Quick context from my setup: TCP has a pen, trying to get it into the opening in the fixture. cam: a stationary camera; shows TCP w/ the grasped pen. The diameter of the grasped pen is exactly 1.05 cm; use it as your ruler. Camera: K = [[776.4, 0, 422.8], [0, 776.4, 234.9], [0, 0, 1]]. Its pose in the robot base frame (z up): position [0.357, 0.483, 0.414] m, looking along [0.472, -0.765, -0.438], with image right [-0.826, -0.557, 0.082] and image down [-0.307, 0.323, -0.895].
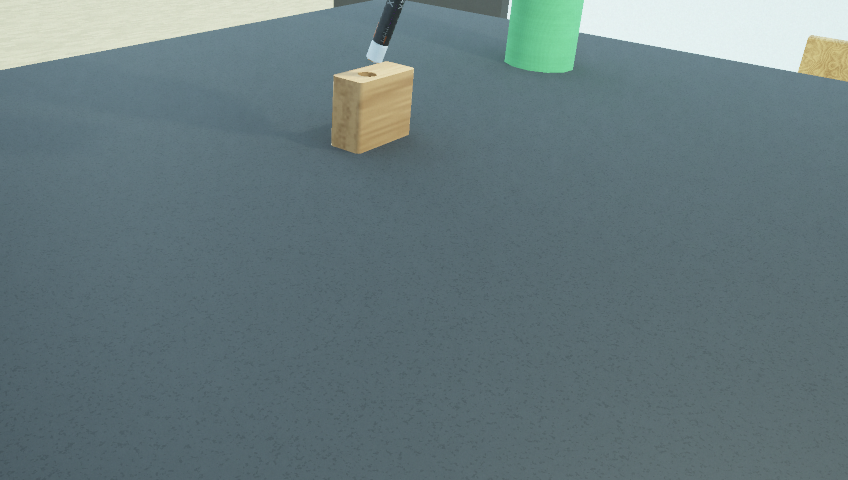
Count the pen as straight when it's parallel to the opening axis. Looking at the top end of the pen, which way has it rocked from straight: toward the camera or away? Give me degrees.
Toward the camera, 8°
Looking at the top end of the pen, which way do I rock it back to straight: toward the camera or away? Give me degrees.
Away from the camera, 8°
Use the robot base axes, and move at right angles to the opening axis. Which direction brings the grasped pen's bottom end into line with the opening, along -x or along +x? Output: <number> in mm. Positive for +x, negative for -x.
5.9
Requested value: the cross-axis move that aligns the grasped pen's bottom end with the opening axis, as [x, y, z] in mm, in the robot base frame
[5.9, -1.9, 0.0]
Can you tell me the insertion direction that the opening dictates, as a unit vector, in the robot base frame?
[0.00, 0.00, -1.00]
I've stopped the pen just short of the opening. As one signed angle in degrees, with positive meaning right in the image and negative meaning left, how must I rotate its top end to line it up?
-16°
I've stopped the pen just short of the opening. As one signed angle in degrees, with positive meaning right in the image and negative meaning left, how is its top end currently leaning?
16°
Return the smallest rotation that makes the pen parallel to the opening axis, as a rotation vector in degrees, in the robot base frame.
[-4, 18, 0]
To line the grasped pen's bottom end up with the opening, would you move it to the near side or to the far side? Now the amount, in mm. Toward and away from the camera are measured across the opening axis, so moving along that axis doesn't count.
Unclear from this view: probably between 1.0 mm to the far side and 12.0 mm to the far side. I'd look again from closer, or from another side.
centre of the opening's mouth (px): (367, 74)
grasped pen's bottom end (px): (373, 60)
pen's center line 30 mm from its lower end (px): (390, 15)
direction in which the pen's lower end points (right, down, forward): [-0.37, 0.78, 0.51]
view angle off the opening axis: 75 degrees
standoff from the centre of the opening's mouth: 10.4 mm
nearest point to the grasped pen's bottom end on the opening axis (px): (368, 57)
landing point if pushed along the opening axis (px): (372, 76)
